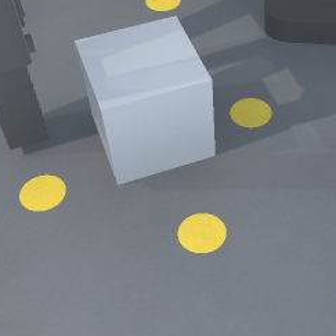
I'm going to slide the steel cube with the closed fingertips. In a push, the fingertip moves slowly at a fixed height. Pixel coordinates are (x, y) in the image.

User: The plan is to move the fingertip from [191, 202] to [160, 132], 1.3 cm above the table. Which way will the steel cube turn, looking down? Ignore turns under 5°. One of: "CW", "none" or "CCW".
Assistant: none
